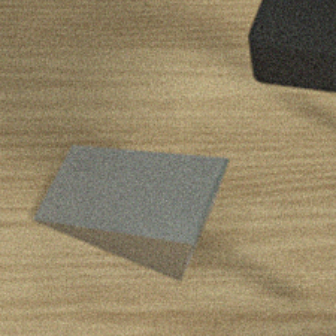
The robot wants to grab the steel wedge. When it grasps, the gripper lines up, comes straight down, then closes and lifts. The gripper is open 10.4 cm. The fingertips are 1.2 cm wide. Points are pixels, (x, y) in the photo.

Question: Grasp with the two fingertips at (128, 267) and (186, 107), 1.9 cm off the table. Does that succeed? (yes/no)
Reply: yes
